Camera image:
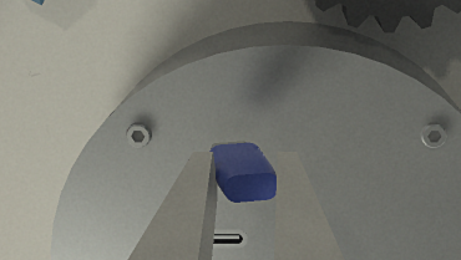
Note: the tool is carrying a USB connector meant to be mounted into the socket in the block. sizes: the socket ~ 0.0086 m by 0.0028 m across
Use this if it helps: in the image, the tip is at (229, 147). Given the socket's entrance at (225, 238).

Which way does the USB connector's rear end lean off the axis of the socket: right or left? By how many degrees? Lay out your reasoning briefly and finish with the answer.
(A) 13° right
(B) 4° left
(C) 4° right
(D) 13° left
Tip at (229, 147)
20 mm back along its center line: (244, 174)
If it were straight, that would be at (220, 179)
The difference has a component of 22.9 px right
At about 5.12 px/mm, that's 22.9 / 5.12 = 4.5 mm
Its rear end leans asin(4.5 / 20) = 13° that way, so its tip points left
Answer: A
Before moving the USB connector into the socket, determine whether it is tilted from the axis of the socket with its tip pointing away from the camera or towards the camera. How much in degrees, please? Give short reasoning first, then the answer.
Tip at (229, 147)
20 mm back along its center line: (244, 174)
If it were straight, that would be at (220, 179)
The difference has a component of 9.3 px towards the camera
At about 4.75 px/mm, that's 9.3 / 4.75 = 2.0 mm
Its rear end leans asin(2.0 / 20) = 6° that way, so its tip points away from the camera
Answer: 6° away
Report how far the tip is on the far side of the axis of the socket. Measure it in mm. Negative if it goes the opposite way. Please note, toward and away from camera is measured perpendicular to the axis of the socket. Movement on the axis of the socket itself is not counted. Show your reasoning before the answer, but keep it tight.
Tip at (229, 147), socket at (225, 238)
Gap along the axis ≈ 7.6 mm
Pushed straight in, it lands at (232, 136)
Its miss has a component of 100.9 px towards the camera
Scale that way ≈ 3.89 px/mm
Offset = 100.9 / 3.89 = 25.9 mm
Answer: -25.9
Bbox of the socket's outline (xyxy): [207, 233, 242, 243]
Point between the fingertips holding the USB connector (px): (246, 170)
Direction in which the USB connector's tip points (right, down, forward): [-0.24, -0.28, 0.93]
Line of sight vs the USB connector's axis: 18°
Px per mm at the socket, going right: 4.1
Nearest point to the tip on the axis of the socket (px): (222, 253)
